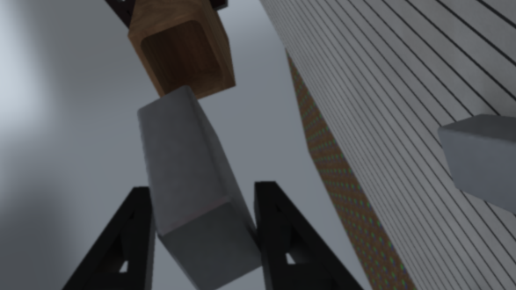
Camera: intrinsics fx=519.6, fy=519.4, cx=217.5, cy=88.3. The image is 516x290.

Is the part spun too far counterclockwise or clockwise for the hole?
Counterclockwise

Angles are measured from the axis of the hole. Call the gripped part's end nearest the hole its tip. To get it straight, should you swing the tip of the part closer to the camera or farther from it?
closer

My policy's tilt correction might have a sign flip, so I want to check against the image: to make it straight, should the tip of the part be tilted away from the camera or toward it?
The tip should be tilted toward the camera.

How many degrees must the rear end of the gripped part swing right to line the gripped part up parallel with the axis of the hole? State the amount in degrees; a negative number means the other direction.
-9

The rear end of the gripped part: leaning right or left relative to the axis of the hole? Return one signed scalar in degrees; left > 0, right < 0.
-9

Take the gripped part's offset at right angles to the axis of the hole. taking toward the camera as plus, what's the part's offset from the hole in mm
-9 mm

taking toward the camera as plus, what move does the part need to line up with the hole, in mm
+9 mm

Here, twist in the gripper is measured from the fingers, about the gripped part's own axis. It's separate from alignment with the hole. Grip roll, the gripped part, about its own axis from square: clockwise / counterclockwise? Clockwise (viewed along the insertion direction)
Counterclockwise

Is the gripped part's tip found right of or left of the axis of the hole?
Left

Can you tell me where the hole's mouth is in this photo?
(183, 62)

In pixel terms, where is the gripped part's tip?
(178, 124)

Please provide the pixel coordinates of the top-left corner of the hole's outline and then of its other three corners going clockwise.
(136, 40), (197, 16), (227, 83), (170, 104)

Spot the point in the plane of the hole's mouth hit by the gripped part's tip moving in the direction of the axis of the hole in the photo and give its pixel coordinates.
(179, 93)
